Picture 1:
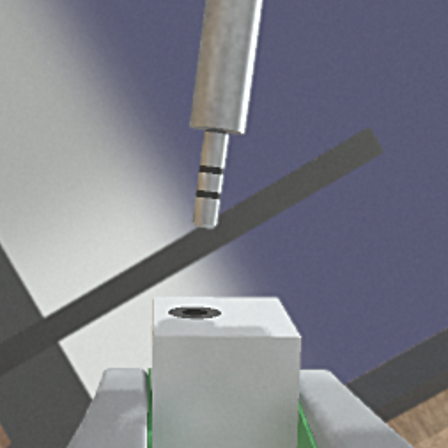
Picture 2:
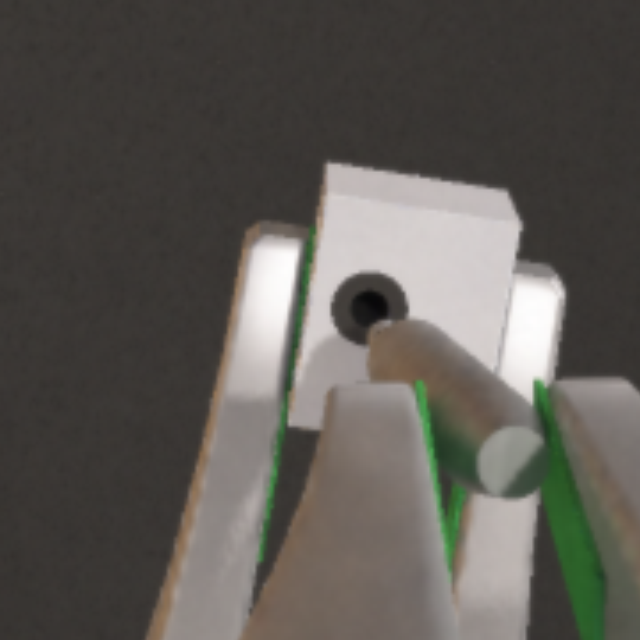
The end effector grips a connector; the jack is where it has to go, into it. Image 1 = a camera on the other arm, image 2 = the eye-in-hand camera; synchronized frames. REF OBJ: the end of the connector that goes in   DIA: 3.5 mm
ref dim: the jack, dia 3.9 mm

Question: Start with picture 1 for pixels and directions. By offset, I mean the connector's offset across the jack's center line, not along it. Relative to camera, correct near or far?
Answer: Near

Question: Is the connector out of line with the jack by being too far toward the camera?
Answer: No

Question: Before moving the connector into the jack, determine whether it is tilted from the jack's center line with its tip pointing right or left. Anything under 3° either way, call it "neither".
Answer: left

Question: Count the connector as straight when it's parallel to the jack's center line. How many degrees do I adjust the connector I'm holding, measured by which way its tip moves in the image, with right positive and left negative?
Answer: 6°

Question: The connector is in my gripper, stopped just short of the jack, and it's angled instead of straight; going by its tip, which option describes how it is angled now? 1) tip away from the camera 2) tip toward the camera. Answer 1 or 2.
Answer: 2

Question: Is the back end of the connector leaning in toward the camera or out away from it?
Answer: away

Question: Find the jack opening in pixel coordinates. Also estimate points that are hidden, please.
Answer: (194, 312)

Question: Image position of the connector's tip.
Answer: (203, 227)

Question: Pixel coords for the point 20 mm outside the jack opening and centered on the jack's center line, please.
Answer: (197, 174)

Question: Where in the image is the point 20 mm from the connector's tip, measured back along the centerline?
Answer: (222, 87)

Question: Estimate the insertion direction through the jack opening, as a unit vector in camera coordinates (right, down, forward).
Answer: [-0.01, 0.98, 0.18]

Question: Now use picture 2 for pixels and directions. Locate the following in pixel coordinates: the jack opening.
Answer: (369, 309)

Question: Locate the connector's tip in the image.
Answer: (384, 337)

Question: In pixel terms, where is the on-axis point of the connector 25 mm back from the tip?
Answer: (435, 386)

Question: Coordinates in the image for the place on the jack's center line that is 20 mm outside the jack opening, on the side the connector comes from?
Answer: (374, 364)

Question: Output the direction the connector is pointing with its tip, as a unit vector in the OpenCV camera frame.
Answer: [-0.16, -0.09, 0.98]

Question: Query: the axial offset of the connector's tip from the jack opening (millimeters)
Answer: 12.4 mm

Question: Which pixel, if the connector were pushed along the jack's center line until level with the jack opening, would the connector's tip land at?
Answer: (381, 304)

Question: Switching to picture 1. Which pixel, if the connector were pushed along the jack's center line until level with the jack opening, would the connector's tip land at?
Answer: (202, 311)

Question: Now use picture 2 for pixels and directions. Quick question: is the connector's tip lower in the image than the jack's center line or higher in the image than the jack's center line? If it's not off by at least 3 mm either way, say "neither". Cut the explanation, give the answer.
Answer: neither

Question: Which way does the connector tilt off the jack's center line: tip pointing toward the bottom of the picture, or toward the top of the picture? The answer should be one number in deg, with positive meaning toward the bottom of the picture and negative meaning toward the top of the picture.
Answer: 6
